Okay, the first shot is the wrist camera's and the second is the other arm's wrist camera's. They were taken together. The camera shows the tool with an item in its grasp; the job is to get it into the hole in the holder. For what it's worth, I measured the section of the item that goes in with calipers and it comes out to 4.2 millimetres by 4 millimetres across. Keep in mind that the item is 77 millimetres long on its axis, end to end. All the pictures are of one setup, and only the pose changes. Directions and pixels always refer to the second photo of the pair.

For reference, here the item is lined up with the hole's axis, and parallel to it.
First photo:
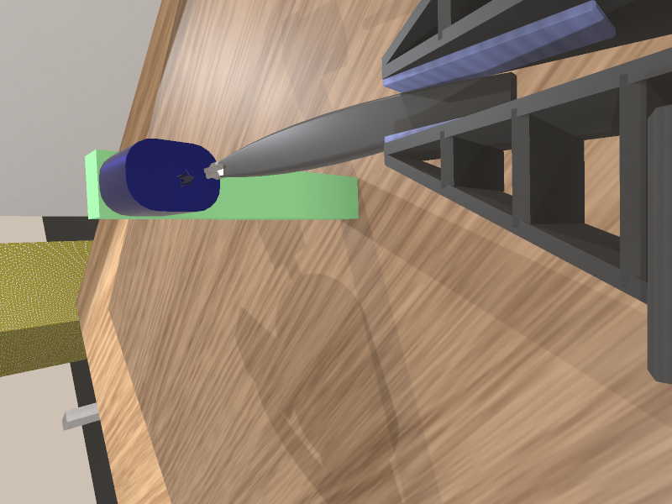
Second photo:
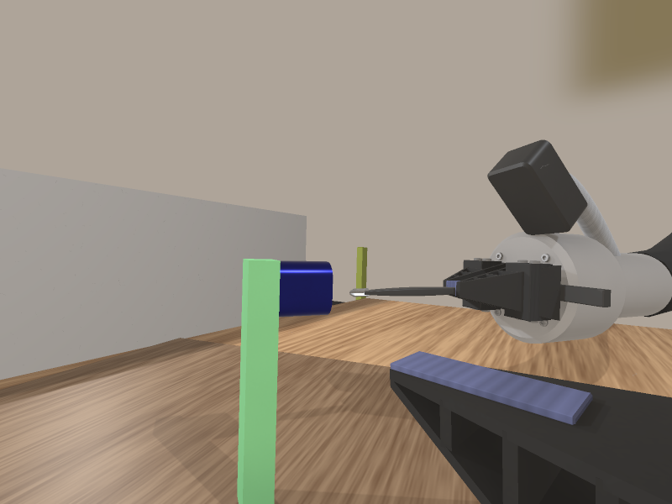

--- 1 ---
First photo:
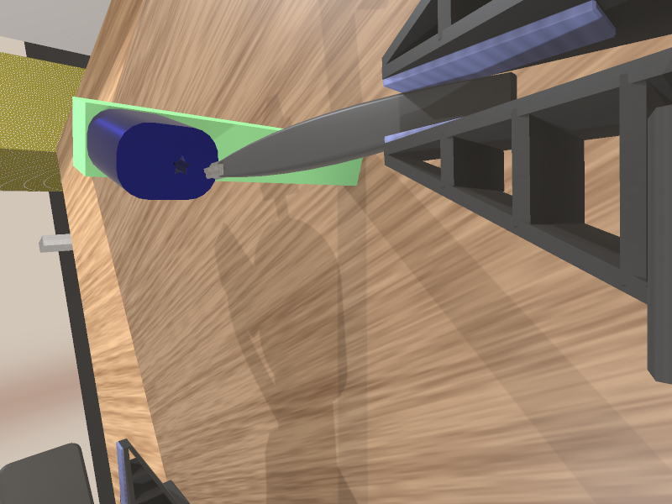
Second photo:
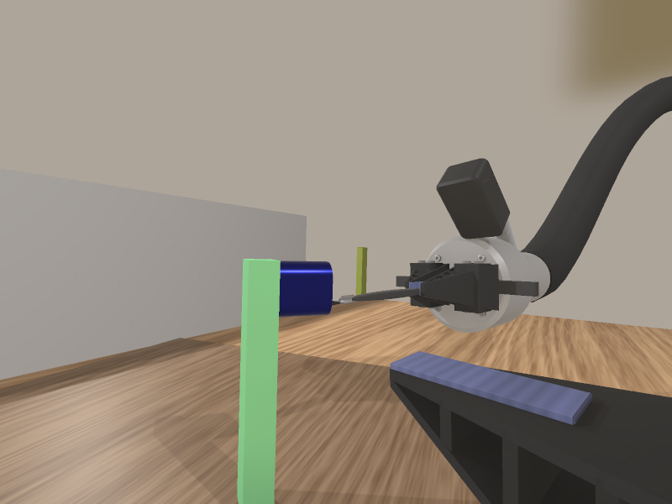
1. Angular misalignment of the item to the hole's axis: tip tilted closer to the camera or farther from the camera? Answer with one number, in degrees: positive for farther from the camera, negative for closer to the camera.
-20

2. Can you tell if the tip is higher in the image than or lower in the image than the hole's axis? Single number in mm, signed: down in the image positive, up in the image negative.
3.6

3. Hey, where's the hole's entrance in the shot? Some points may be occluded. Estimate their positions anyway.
[326, 293]

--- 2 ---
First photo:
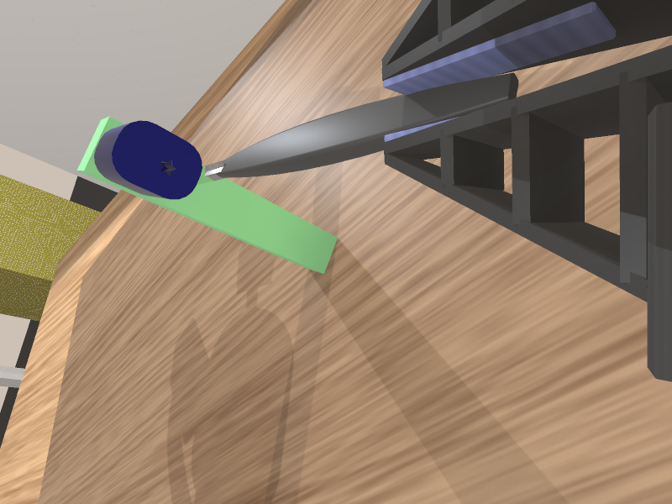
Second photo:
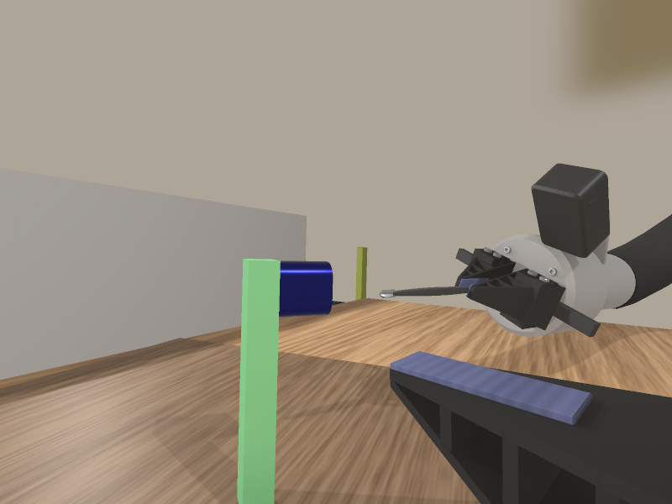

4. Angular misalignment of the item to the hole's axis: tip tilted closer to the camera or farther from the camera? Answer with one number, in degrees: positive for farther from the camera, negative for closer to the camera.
-8

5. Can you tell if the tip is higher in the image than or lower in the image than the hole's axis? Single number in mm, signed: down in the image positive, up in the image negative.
1.1

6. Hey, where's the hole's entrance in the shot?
[326, 293]

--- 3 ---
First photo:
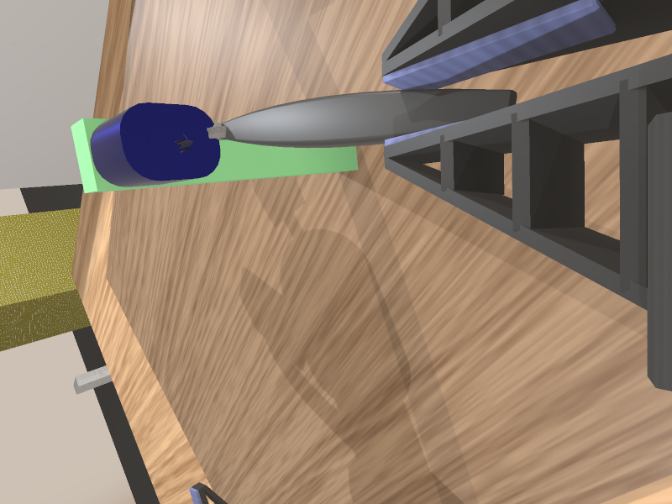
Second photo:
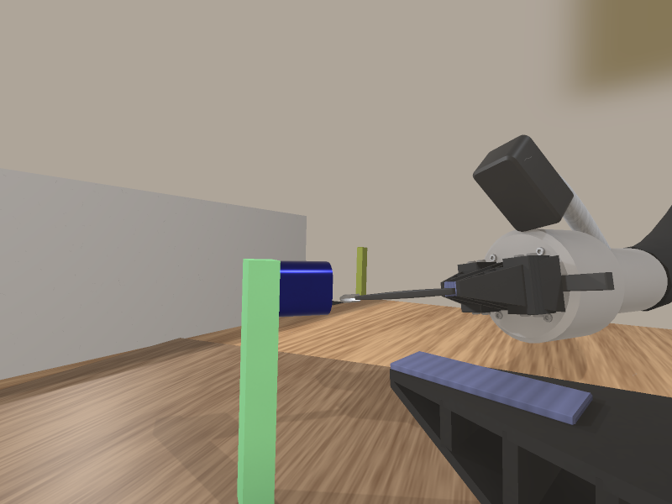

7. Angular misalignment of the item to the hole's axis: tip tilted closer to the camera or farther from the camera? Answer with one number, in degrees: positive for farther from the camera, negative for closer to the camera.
7

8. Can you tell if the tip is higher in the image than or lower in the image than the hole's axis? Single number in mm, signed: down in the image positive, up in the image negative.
2.9

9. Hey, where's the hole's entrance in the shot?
[326, 293]
